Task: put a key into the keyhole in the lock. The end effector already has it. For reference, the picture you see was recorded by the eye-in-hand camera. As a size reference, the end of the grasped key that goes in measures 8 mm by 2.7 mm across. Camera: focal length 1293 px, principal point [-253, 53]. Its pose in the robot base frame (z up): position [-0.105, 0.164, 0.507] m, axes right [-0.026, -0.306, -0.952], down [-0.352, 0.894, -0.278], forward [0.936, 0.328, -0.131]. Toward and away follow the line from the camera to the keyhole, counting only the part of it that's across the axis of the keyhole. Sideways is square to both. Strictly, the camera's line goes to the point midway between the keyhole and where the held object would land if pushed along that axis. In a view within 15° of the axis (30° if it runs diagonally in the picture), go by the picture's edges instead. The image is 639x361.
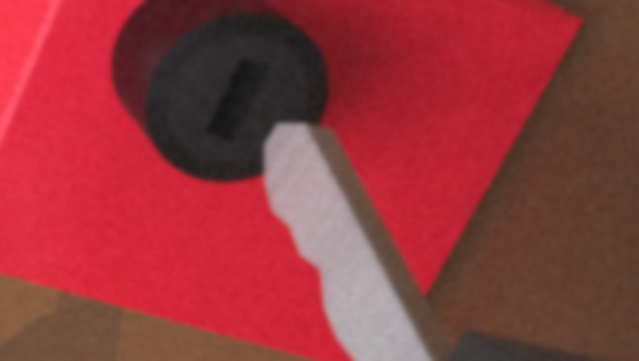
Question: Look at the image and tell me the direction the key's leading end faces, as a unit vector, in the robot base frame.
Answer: [0.95, -0.30, 0.09]
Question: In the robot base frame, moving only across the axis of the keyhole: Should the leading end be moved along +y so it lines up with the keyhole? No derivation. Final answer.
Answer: Yes
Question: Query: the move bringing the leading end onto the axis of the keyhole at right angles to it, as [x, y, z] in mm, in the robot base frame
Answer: [0.0, 1.1, -0.4]
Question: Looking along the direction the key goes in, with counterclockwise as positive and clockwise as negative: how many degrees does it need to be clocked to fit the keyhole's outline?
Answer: -5°
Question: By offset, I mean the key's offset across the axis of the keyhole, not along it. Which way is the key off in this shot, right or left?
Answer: It's off to the right.
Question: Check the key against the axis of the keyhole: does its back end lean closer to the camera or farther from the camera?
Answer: Farther
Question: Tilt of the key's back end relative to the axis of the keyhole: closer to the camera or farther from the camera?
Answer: Farther
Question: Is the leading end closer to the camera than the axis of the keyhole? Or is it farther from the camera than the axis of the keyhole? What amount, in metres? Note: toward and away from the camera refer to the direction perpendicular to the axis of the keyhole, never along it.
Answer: 0.0009 m closer
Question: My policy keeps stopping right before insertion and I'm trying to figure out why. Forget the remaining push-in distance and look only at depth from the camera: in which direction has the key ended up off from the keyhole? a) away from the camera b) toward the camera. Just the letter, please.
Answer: b
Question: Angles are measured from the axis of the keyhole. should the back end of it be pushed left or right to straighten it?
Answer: right
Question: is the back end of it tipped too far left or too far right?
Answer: left
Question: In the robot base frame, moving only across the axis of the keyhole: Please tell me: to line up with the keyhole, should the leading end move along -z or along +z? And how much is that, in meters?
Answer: 0.0004 m -z
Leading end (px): [284, 136]
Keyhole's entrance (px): [237, 99]
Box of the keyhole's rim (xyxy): [204, 57, 270, 141]
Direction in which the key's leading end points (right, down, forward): [-0.02, -0.63, 0.78]
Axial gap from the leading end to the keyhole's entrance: 0.0114 m
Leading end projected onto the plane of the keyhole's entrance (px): [237, 89]
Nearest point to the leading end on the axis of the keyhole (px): [283, 147]
